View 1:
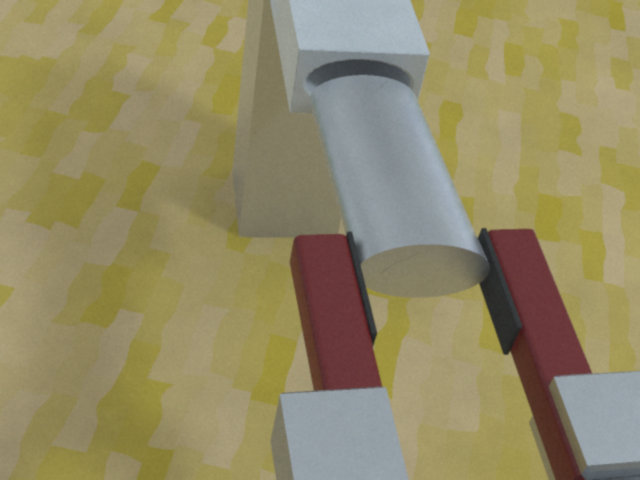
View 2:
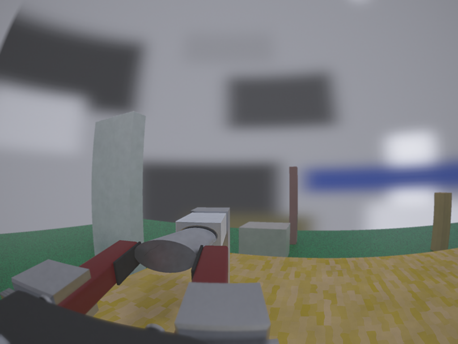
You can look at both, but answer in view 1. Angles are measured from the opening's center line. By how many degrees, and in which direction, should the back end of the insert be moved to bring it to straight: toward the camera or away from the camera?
6°, away from the camera

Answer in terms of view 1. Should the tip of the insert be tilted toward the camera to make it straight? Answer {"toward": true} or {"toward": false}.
{"toward": true}

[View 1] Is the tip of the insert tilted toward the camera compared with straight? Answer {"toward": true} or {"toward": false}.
{"toward": false}

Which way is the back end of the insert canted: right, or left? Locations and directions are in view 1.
It's canted right.
